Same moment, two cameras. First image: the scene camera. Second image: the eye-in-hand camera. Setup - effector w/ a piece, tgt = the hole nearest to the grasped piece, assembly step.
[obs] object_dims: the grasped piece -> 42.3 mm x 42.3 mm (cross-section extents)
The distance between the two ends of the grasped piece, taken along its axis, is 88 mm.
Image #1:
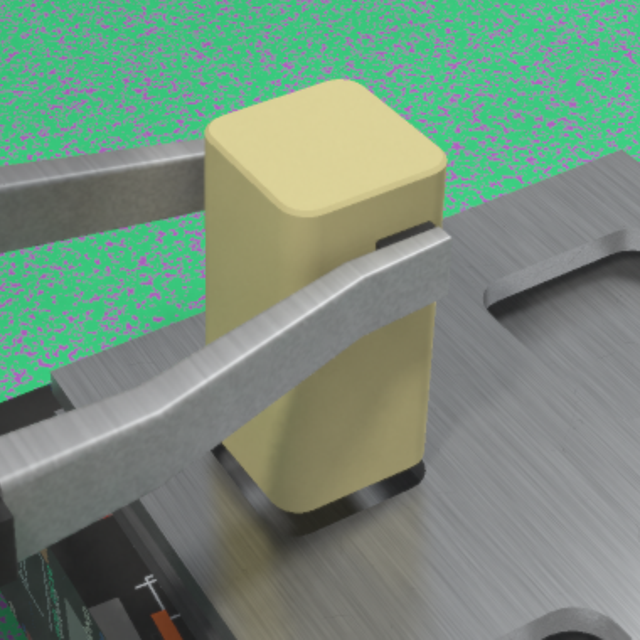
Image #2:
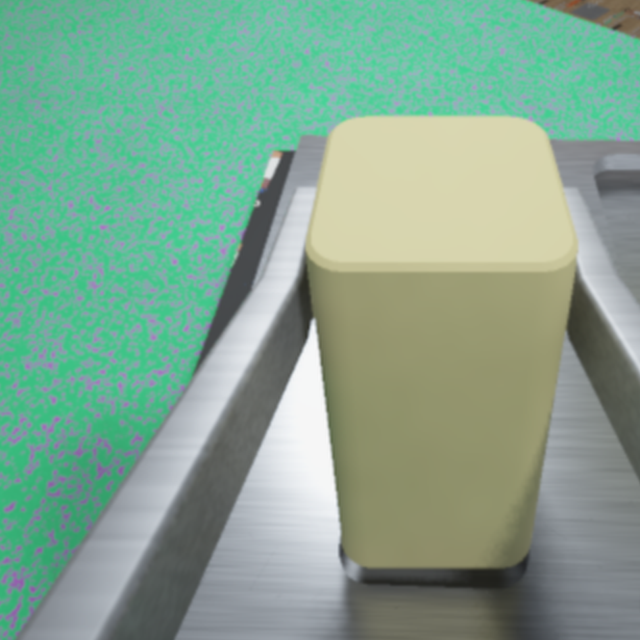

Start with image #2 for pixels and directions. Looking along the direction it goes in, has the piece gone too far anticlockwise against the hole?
Yes
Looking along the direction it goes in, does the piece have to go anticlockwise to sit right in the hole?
No
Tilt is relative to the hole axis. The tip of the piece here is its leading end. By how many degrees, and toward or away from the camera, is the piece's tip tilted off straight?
2 degrees, toward the camera.
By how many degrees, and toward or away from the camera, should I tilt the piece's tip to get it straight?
2 degrees, away from the camera.
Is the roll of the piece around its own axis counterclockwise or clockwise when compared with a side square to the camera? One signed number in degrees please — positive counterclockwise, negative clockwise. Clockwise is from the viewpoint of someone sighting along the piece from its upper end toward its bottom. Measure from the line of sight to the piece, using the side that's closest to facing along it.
+2
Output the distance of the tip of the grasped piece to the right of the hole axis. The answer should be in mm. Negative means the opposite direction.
0.0
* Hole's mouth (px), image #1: (313, 453)
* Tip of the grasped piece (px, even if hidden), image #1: (313, 436)
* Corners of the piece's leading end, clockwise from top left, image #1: (201, 414), (335, 360), (429, 458), (288, 519)
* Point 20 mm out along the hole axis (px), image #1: (312, 393)
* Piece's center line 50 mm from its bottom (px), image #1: (319, 276)
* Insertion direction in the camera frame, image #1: [0.07, 0.84, 0.54]
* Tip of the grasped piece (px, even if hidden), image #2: (434, 472)
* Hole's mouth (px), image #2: (434, 484)
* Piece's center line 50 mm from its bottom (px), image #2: (437, 329)
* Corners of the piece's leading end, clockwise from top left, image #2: (358, 397), (509, 397), (530, 564), (342, 564)
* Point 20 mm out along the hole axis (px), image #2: (435, 439)
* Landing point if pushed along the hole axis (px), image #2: (434, 484)
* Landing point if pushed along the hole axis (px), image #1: (313, 453)
